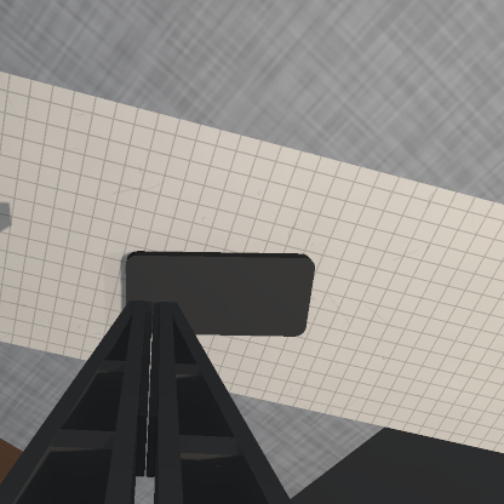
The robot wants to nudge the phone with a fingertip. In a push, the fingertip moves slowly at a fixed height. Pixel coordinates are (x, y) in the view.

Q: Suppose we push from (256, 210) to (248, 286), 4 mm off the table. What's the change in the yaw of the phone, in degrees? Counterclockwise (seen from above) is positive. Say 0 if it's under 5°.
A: -19
